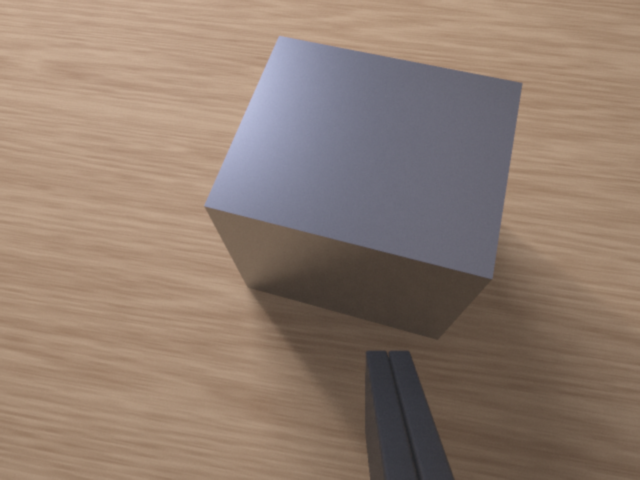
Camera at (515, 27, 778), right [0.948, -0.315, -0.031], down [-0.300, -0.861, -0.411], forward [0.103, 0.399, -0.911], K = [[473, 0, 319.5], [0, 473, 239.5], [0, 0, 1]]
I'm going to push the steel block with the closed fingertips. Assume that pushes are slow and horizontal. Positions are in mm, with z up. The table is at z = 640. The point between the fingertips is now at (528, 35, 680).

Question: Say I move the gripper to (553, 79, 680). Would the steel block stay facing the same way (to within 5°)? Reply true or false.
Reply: false

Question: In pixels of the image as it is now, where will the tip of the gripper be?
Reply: (415, 171)

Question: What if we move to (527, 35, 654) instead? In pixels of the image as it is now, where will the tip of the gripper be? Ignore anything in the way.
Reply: (372, 403)

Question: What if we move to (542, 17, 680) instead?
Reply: (490, 455)

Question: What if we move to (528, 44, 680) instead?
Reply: (369, 343)

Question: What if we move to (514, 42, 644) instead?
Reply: (313, 394)

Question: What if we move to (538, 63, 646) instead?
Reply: (371, 294)

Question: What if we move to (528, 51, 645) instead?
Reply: (352, 347)
